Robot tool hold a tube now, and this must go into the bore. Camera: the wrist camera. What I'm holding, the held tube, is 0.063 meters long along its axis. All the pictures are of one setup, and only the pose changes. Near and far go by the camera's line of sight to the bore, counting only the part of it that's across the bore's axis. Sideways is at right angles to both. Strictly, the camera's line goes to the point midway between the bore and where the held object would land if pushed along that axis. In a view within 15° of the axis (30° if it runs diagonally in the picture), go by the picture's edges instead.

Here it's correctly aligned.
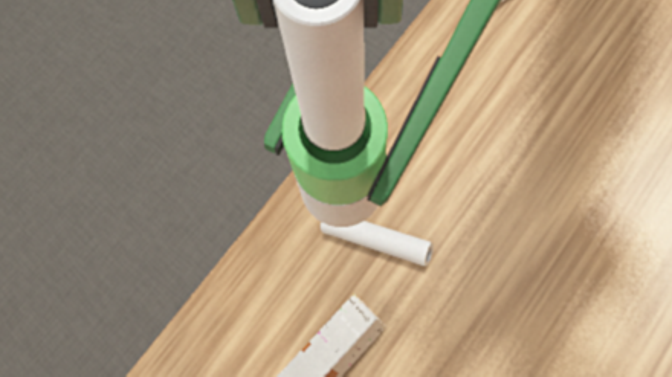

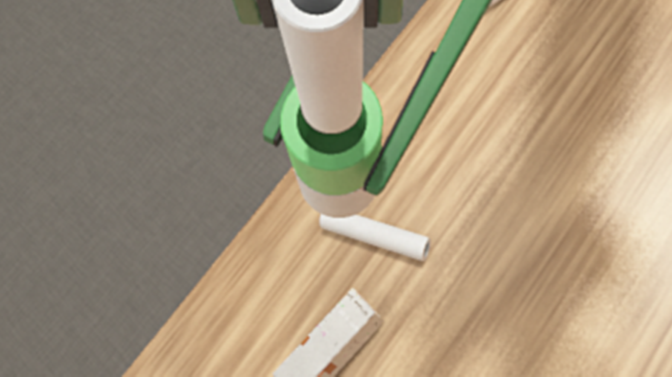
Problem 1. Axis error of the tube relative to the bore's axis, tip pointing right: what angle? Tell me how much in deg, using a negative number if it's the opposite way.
0
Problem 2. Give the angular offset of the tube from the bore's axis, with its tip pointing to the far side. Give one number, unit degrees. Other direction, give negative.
4
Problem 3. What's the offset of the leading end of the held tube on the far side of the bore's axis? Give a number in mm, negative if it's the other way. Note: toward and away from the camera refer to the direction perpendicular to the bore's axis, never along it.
0.2

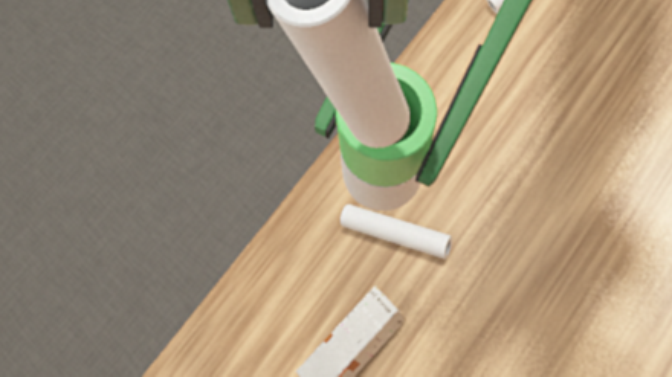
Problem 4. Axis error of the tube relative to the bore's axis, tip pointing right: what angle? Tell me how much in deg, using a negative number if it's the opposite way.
9
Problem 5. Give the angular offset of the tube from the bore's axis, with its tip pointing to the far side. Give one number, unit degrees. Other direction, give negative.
1
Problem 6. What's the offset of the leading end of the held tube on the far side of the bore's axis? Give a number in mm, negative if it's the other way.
-5.4

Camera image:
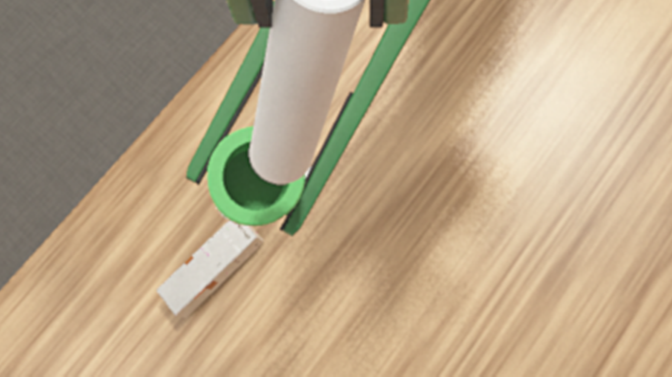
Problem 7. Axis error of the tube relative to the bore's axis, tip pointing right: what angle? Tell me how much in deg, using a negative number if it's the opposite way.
-2
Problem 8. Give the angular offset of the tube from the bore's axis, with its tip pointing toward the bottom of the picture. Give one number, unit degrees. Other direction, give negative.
18
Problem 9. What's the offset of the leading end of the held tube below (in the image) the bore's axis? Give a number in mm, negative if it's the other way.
-2.6

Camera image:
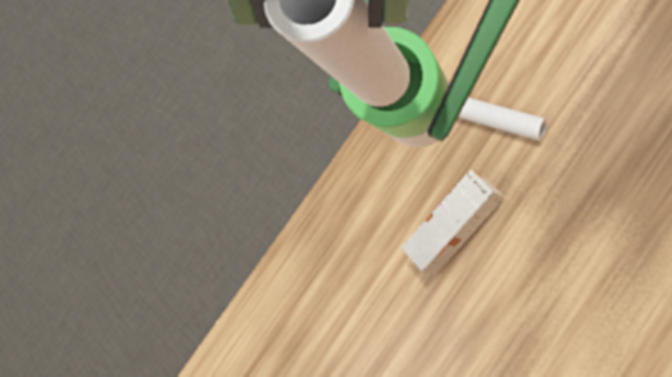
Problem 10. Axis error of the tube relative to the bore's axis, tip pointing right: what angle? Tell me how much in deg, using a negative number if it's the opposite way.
-1
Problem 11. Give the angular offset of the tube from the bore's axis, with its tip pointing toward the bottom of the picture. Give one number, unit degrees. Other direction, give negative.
0
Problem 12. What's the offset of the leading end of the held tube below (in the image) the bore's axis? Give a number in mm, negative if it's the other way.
1.9

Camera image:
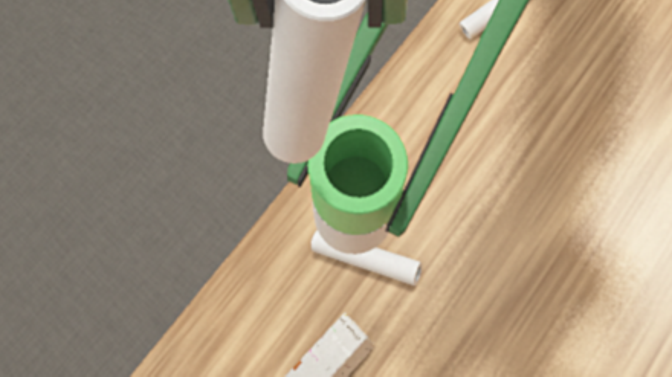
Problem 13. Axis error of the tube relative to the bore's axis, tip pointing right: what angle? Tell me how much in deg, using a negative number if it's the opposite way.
-6
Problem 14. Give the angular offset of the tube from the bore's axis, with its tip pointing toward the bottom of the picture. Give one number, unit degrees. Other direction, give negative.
2
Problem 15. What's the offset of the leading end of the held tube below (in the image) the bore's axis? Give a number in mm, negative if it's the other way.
-1.0

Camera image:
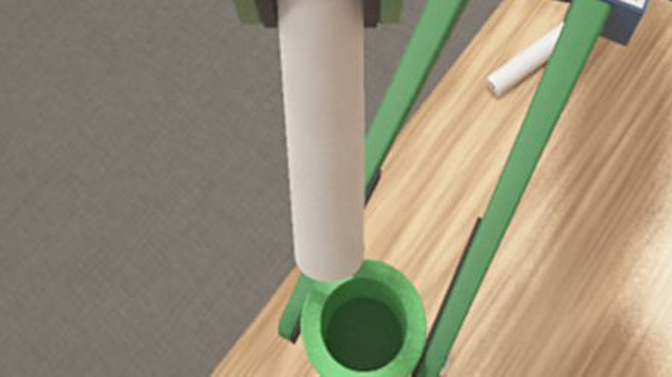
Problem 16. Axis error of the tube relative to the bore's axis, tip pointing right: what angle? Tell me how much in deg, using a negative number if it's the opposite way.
0
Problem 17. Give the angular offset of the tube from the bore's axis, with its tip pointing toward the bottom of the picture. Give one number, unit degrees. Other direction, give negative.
29
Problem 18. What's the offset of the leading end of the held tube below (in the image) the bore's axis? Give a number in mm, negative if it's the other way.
-11.5

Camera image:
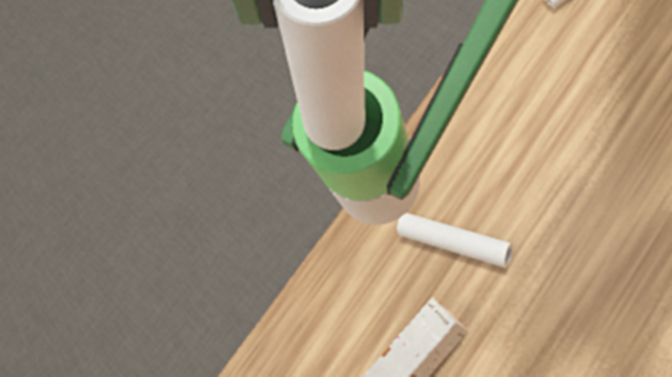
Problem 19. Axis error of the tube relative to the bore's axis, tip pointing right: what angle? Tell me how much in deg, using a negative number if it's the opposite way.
-6
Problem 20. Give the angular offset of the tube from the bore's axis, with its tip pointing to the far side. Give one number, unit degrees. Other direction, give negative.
4
